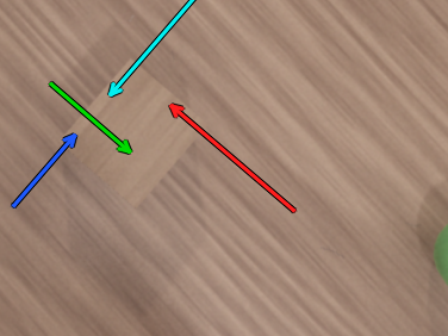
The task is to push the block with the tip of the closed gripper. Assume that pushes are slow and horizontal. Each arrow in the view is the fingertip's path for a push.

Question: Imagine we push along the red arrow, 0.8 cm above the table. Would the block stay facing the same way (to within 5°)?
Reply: No
